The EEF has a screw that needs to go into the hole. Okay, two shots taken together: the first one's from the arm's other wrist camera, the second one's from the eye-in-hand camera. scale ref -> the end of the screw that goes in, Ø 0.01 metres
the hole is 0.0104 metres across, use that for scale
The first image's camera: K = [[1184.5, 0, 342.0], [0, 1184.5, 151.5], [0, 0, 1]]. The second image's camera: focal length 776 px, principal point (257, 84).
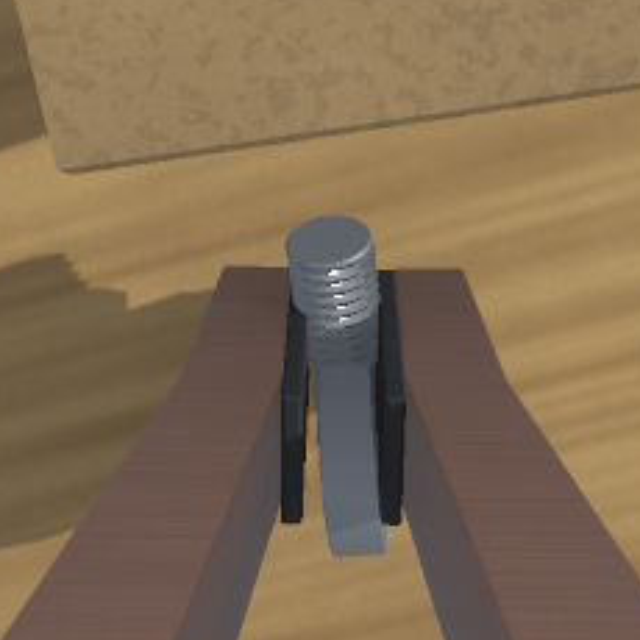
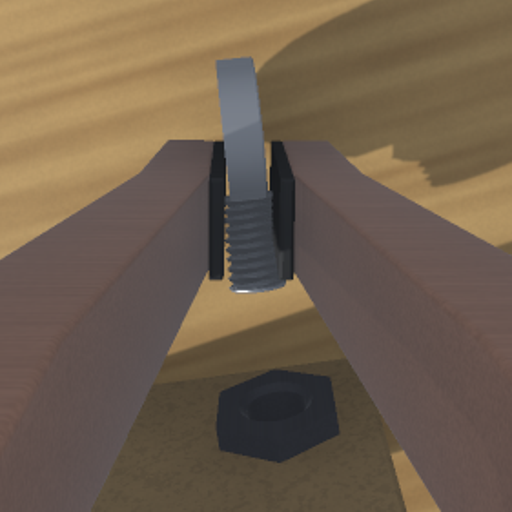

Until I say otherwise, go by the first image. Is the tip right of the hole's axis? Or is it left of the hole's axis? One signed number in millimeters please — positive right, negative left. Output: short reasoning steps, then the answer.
Tip at (328, 238), hole at (300, 60)
Gap along the axis ≈ 20.4 mm
Pushed straight in, it lands at (299, 61)
Its miss has a component of 0.5 px left
Scale that way ≈ 9.67 px/mm
Offset = 0.5 / 9.67 = 0.1 mm
Answer: -0.1
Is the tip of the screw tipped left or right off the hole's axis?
right
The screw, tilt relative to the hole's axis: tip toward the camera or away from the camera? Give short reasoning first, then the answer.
Tip at (328, 238)
30 mm back along its center line: (354, 438)
If it were straight, that would be at (366, 468)
The difference has a component of 27.3 px away from the camera
At about 4.83 px/mm, that's 27.3 / 4.83 = 5.7 mm
Its back end leans asin(5.7 / 30) = 11° that way, so its tip points toward the camera
Answer: toward
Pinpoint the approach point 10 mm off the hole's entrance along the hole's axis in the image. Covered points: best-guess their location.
(314, 150)
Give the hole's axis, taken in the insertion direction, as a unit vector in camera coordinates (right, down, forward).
[-0.14, -0.93, -0.34]
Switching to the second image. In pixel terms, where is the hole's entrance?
(275, 400)
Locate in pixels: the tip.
(258, 287)
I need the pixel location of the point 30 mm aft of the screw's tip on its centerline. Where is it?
(239, 111)
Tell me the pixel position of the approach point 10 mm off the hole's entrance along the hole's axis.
(266, 345)
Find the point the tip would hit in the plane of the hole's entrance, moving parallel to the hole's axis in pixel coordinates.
(275, 400)
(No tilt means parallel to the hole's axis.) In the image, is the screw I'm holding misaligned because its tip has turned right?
No
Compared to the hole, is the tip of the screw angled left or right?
Left.
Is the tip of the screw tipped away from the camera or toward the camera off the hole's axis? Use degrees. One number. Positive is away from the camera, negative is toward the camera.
-11
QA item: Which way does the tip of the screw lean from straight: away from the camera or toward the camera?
The tip leans 11° toward the camera.
